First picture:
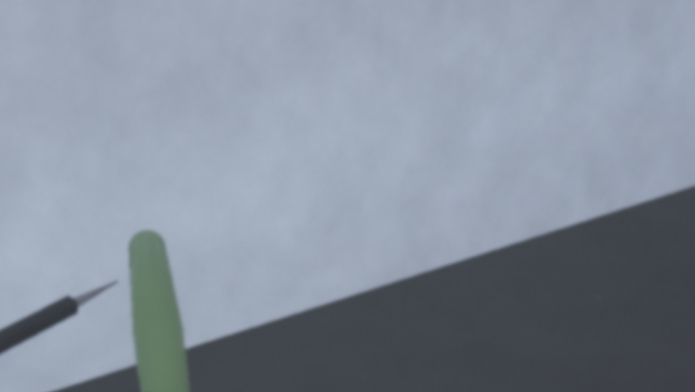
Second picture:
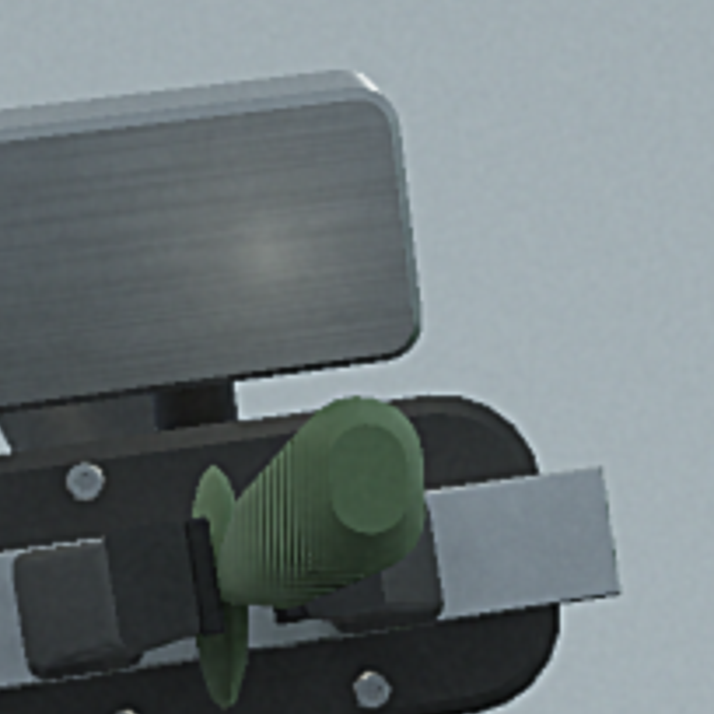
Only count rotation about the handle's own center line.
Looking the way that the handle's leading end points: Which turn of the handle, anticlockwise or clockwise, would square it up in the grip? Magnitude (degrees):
6° clockwise
